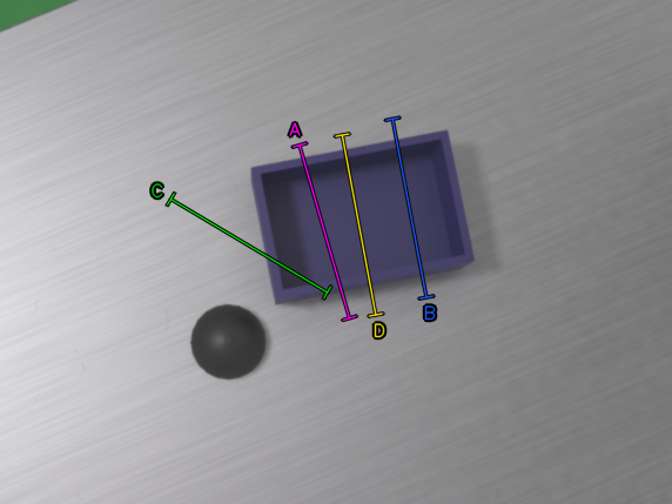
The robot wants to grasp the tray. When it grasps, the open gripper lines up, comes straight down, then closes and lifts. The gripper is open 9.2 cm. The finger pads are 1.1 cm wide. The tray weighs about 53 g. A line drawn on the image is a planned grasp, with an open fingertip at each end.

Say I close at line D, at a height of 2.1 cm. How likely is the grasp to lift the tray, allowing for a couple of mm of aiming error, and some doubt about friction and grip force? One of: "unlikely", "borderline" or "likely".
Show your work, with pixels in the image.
Open fingertips: (342, 135) and (375, 314)
Way in: clear.
The fingers overlap it by 1.4 cm from their tips.
Width at the pads: 6.5 cm
Once gripped, the pads press on it head-on.
Weight: about 53 g
Center of mass: (358, 221), 0.1 cm horizontally from the middle of where it's gripped
The pads can hold that.
Answer: likely
